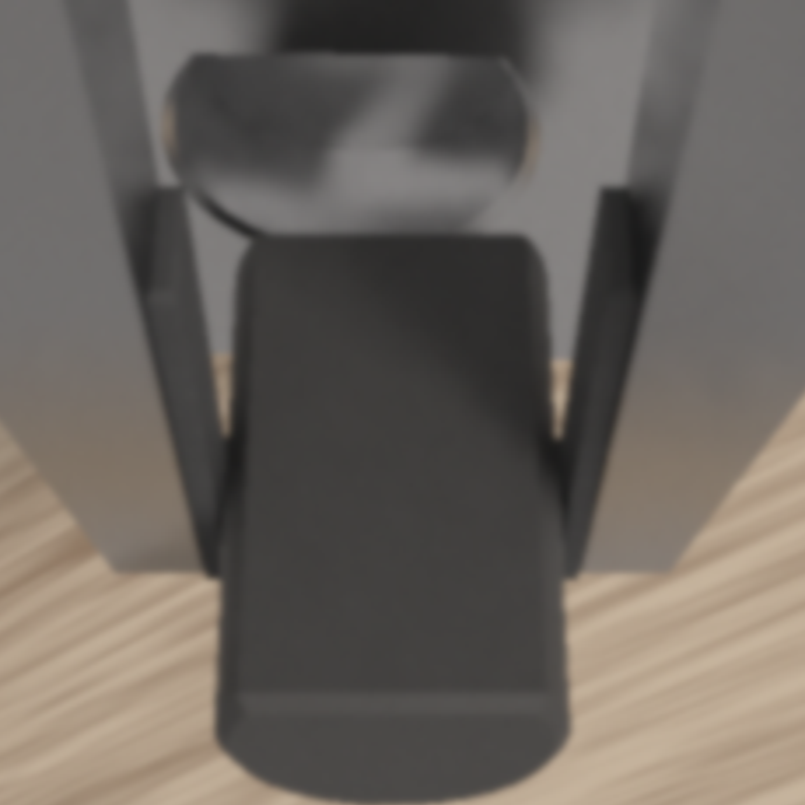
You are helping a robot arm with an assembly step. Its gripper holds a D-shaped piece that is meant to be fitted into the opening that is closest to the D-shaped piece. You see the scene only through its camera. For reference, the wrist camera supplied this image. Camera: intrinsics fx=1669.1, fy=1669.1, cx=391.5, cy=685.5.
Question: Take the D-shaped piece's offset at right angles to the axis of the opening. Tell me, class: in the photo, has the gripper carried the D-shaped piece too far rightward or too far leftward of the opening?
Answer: It has carried it too far rightward.
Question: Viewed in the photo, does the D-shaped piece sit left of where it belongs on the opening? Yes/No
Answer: No
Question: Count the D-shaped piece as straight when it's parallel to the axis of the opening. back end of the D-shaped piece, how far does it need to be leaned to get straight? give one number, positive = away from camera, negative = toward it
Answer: +2°
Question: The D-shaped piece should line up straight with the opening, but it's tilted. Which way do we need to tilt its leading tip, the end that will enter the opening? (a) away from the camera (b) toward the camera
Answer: b
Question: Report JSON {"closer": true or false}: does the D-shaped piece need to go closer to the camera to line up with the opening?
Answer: {"closer": true}
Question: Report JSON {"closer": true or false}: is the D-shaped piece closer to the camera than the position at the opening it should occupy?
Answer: {"closer": false}
